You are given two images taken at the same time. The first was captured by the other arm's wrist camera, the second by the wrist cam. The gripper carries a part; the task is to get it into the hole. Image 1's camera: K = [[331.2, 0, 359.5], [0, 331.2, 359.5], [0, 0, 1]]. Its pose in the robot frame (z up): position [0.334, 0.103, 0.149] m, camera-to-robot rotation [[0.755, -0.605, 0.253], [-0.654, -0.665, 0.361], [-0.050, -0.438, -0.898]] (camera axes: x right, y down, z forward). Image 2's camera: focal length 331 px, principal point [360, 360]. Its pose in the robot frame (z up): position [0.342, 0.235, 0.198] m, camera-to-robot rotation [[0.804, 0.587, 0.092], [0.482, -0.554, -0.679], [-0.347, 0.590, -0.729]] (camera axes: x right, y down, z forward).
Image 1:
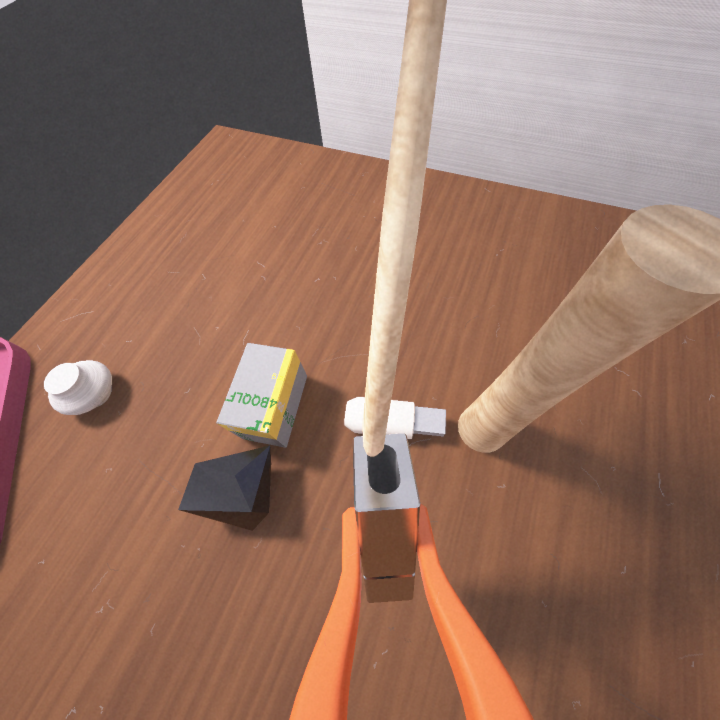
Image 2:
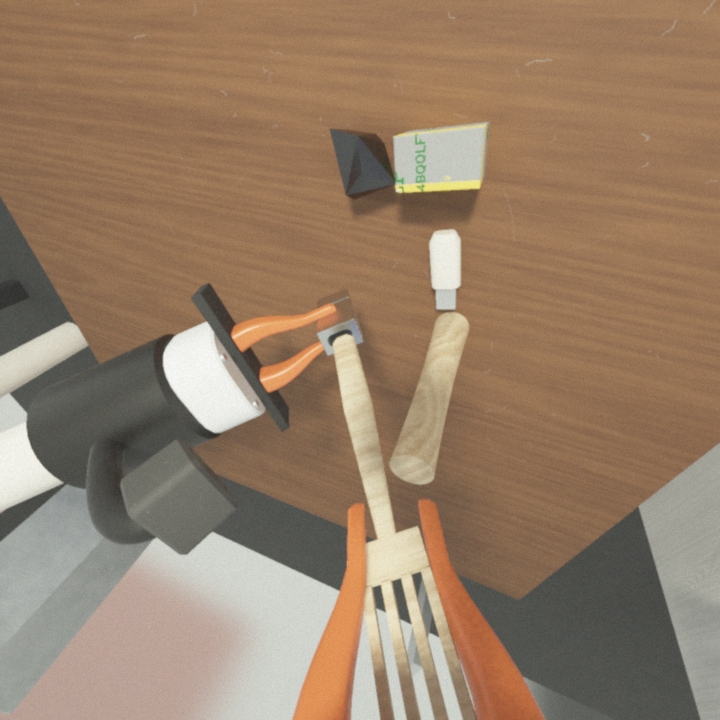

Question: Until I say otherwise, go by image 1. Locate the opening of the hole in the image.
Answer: [383, 467]

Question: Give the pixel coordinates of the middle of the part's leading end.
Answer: [371, 445]

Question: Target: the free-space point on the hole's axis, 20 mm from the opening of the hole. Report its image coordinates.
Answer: [381, 411]

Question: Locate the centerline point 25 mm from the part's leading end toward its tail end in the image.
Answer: [381, 364]

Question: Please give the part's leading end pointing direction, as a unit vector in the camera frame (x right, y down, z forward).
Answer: [-0.06, 0.82, 0.57]

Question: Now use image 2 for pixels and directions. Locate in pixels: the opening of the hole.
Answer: [340, 338]

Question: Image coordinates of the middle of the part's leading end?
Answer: [342, 338]

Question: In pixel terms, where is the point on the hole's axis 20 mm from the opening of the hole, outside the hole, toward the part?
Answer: [342, 355]

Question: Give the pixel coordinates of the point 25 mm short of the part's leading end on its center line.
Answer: [348, 366]

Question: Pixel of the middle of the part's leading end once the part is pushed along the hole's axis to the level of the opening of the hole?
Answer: [341, 332]

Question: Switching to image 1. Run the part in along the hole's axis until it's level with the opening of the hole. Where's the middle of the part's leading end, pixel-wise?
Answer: [372, 461]

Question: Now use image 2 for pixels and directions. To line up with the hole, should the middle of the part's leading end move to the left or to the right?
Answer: left

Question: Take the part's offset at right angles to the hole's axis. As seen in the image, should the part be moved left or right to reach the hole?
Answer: Left

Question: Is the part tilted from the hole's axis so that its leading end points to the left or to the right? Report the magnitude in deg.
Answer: 2 deg left

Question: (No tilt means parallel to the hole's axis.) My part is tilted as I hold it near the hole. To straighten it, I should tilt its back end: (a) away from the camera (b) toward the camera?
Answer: b

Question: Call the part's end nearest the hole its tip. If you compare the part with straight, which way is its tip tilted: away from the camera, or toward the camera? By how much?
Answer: Toward the camera, 7 degrees

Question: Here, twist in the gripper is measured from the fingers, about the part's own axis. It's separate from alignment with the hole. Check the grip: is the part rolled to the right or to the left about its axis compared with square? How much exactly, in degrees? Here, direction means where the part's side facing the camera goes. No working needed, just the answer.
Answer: 15 deg left

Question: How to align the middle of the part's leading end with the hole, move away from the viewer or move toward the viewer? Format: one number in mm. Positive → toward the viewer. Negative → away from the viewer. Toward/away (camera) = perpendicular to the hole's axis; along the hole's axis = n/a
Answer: -3.0

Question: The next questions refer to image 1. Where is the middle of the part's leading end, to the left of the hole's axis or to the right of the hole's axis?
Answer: left

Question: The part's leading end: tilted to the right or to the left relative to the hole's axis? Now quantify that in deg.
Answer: 7 deg left
